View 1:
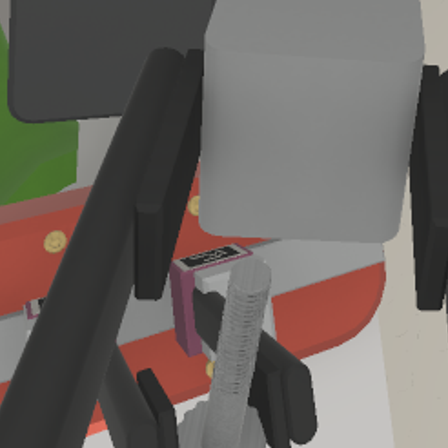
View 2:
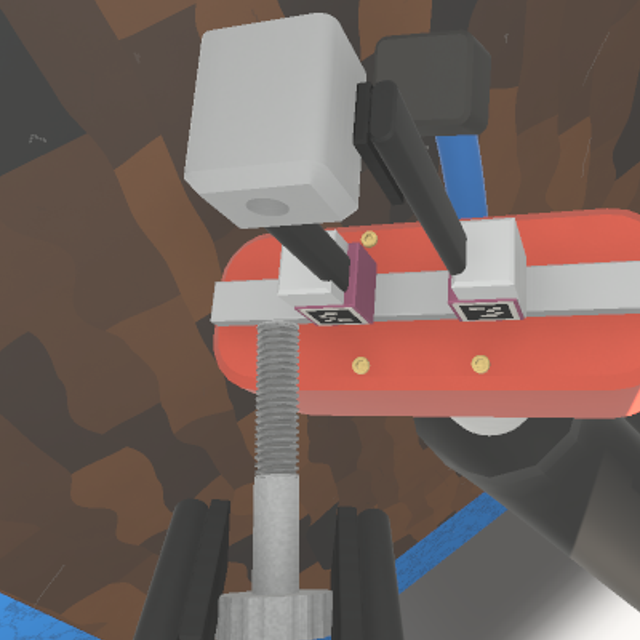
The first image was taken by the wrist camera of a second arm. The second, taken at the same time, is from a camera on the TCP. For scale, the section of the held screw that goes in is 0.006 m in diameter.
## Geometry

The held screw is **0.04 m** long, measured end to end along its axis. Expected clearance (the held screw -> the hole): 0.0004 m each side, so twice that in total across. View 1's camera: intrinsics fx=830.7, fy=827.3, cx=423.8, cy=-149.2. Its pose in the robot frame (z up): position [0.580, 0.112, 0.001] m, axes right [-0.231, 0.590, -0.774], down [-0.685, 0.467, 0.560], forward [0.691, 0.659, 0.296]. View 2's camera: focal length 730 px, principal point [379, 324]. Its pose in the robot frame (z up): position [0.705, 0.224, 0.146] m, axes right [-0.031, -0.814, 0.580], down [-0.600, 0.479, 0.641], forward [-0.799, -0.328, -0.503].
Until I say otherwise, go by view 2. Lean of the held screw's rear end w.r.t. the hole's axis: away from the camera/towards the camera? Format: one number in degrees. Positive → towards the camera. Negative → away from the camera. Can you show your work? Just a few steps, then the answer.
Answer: If it were straight, the held screw would be seen about 76° from end-on
It's seen about 73° from end-on
Its rear end leans 76 - 73 = 3° towards the camera, so its tip points away from the camera
=> 3
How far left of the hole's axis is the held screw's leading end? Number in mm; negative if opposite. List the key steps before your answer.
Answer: Tip at [278, 325], hole at [267, 207]
Gap along the axis ≈ 21.2 mm
Pushed straight in, it lands at [291, 184]
Its miss has a component of 21.2 px right
Scale that way ≈ 6.71 px/mm
Offset = 21.2 / 6.71 = 3.2 mm
=> -3.2
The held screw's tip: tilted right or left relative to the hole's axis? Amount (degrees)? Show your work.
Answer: Tip at [278, 325]
30 mm back along its center line: [276, 554]
If it were straight, that would be at [257, 553]
The difference has a component of 17.8 px right
At about 7.97 px/mm, that's 17.8 / 7.97 = 2.2 mm
Its rear end leans asin(2.2 / 30) = 4° that way, so its tip points left
=> 4 degrees left
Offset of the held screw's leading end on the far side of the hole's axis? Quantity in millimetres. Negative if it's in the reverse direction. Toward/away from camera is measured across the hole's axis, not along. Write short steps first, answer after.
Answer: View 2: tip at [278, 325], hole at [267, 207]
View 1: tip at [251, 274], hole at [308, 193]
Let g be the gap along the axis, d the offset away from view 2's camera, and s the offset to the right in view 2
s ≈ 3.2 mm
In view 2 it looks 15.9 mm out along the axis: 0.92 g + 0.39 d - 0.01 s = 15.9
In view 1 it looks -6.9 mm across the axis (right is positive): 0.45 d - 0.89 s = -6.9
Solving: g = 21.1 mm, d = -9.0 mm
=> -9.0
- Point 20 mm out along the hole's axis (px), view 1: [297, 311]
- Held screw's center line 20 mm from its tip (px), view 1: [232, 373]
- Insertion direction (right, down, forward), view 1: [0.12, -0.93, -0.34]
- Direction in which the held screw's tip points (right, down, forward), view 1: [0.21, -0.92, -0.34]
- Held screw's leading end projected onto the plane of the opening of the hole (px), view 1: [259, 153]
